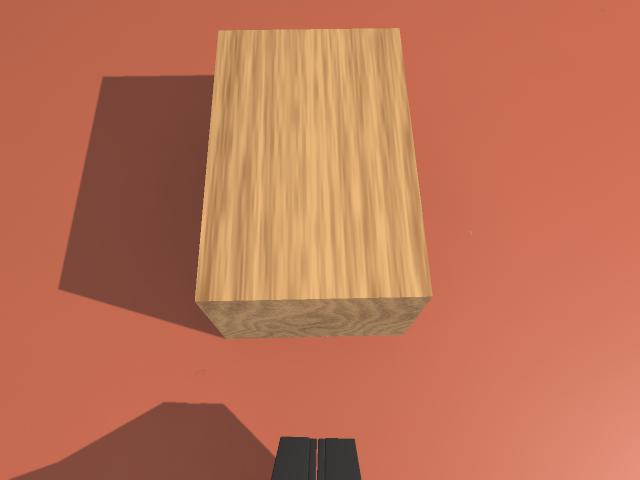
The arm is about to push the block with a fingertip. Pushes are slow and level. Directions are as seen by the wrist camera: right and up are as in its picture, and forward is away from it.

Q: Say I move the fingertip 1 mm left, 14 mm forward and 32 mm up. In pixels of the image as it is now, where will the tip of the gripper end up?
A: (314, 294)

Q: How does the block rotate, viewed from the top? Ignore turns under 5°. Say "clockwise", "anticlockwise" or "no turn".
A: no turn
